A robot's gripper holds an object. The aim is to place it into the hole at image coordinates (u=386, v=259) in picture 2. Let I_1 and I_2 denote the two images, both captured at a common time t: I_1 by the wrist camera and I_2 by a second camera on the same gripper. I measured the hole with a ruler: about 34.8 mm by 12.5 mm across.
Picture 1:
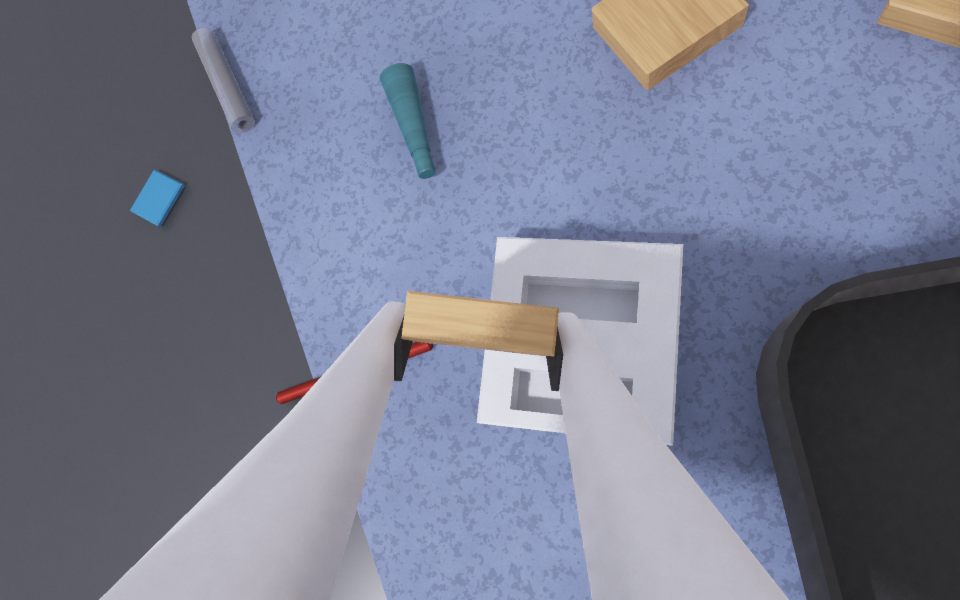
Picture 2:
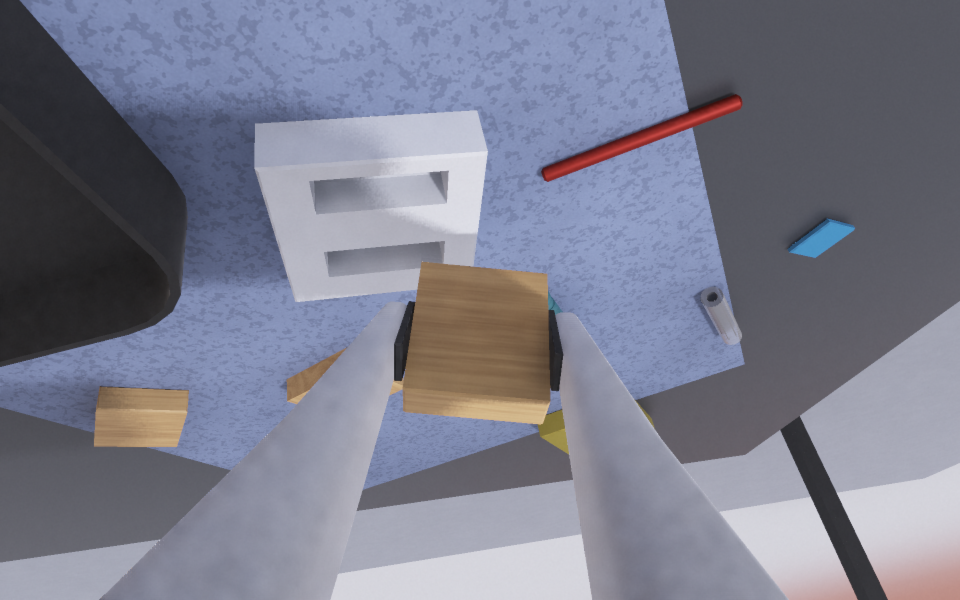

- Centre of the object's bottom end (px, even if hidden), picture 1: [479, 329]
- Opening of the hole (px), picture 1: [578, 298]
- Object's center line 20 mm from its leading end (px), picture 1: [480, 326]
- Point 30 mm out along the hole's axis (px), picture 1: [570, 273]
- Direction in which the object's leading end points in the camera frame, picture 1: [0.01, 0.08, 1.00]
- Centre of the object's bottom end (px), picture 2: [482, 279]
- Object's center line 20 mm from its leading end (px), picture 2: [479, 340]
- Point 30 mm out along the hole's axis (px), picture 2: [397, 347]
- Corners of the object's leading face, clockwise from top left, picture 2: [424, 261], [544, 273], [538, 295], [423, 284]
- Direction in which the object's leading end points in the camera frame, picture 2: [0.06, -0.77, 0.64]
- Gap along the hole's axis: 20.8 mm
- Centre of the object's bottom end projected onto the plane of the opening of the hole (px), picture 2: [469, 219]
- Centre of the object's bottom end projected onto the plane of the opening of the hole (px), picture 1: [494, 341]
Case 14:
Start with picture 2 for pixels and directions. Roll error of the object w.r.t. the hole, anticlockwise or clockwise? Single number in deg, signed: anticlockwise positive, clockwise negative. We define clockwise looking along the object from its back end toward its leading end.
-0.8
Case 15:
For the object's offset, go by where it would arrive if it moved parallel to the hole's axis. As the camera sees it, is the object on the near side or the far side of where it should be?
the near side
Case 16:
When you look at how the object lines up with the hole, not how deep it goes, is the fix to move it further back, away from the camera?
Yes
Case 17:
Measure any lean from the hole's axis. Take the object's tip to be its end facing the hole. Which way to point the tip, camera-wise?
Toward the camera.
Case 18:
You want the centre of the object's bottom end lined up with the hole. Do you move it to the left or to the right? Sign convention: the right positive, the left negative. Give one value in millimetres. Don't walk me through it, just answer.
-25.8
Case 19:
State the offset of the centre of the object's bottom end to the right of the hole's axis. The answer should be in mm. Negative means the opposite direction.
25.8
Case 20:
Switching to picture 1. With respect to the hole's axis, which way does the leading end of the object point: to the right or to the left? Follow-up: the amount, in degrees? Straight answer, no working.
12.8° left
